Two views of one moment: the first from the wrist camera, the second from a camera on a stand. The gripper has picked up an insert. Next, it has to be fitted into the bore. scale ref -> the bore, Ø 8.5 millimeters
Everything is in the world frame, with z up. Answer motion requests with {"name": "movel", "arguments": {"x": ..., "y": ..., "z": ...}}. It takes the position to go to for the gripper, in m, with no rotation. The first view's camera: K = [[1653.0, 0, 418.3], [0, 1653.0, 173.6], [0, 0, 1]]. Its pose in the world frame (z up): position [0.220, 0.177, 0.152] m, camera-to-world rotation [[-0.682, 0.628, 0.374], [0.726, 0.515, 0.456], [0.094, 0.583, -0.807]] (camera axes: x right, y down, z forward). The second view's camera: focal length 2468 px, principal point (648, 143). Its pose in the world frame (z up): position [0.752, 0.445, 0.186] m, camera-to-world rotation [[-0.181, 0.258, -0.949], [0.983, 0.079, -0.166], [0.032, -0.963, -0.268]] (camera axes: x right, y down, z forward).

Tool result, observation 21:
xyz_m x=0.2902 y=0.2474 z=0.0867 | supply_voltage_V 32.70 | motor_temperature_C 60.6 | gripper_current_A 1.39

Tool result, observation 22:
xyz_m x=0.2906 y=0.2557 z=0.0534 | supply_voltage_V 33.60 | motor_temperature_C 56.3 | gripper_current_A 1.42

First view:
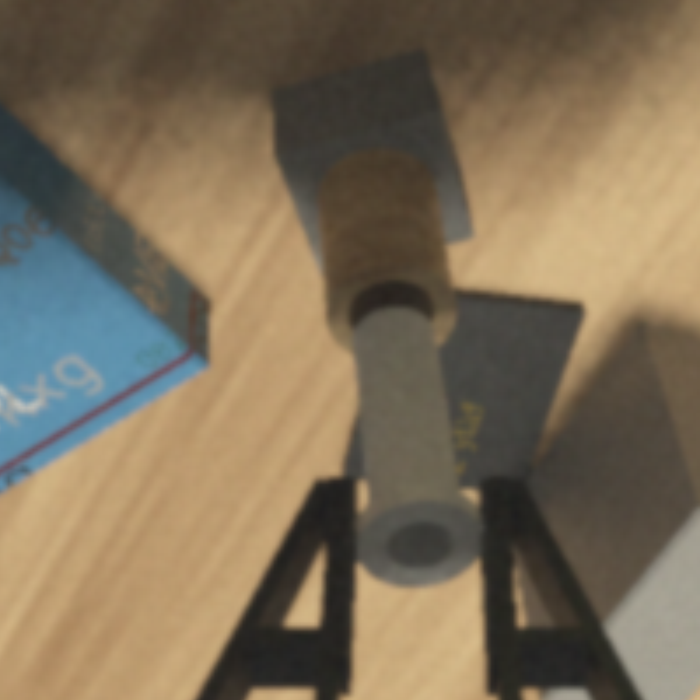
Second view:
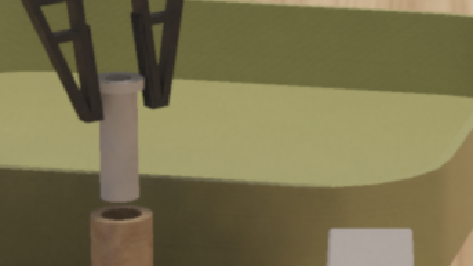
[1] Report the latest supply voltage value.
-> 33.60 V
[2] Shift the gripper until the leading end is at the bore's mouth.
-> {"name": "movel", "arguments": {"x": 0.2907, "y": 0.2559, "z": 0.0496}}
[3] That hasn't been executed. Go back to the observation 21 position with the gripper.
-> {"name": "movel", "arguments": {"x": 0.2902, "y": 0.2474, "z": 0.0867}}
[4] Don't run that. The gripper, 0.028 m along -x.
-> {"name": "movel", "arguments": {"x": 0.2626, "y": 0.2557, "z": 0.0534}}
